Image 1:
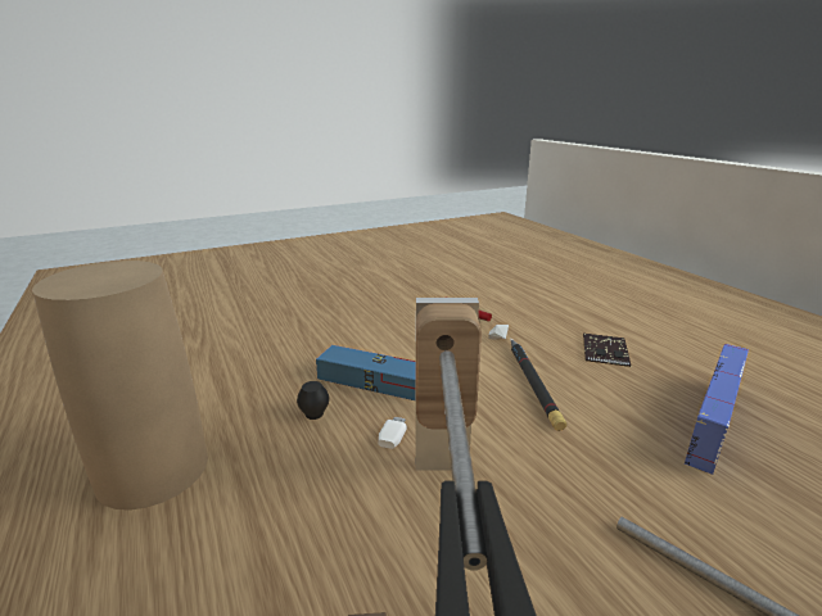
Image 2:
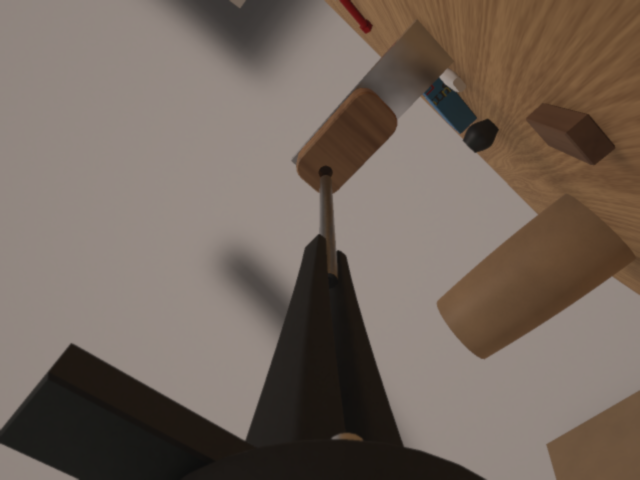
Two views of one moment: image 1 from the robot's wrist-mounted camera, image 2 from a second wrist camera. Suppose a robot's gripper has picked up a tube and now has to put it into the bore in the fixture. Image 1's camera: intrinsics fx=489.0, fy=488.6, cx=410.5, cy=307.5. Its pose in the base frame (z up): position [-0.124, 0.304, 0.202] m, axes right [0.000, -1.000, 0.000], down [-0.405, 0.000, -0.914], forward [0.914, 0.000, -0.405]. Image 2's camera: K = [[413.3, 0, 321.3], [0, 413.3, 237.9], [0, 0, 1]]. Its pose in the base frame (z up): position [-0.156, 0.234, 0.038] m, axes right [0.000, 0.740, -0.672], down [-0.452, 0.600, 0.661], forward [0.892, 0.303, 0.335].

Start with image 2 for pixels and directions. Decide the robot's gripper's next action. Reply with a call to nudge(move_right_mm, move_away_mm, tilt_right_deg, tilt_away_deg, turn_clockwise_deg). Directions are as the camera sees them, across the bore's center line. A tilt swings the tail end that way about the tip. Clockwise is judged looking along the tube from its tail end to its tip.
nudge(0.1, -0.2, 0, 0, 0)
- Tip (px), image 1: (446, 357)
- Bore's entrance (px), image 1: (445, 342)
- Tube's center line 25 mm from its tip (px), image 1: (451, 388)
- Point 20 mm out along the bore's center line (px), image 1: (448, 364)
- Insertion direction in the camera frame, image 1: [0.00, -0.40, 0.91]
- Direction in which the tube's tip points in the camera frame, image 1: [0.00, -0.40, 0.91]
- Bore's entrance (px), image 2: (325, 172)
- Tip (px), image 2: (325, 180)
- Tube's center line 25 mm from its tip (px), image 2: (326, 196)
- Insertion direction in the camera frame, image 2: [0.00, -0.45, 0.89]
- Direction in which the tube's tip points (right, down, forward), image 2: [0.00, -0.45, 0.89]
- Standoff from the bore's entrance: 14.3 mm
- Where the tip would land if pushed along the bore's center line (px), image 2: (325, 172)
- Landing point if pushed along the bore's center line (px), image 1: (444, 342)
